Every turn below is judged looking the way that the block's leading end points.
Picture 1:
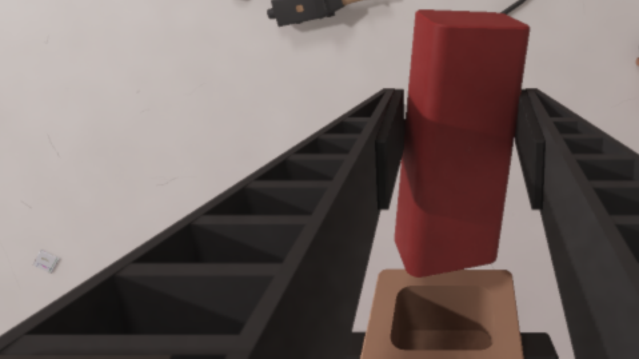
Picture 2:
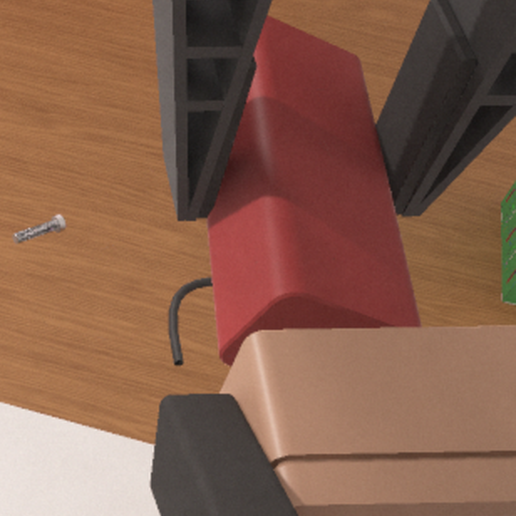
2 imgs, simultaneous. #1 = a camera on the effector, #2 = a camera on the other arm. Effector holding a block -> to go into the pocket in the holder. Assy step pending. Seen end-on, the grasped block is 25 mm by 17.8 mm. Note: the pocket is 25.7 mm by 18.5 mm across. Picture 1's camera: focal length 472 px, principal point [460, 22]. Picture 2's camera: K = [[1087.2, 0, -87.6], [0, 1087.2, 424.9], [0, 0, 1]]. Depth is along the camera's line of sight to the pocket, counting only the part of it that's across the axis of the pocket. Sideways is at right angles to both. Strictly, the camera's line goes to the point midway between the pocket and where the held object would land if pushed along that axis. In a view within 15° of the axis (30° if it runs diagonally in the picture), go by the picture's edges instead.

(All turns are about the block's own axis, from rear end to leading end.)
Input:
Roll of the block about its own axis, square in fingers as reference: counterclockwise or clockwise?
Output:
Counterclockwise

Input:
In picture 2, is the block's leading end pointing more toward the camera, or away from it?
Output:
Toward
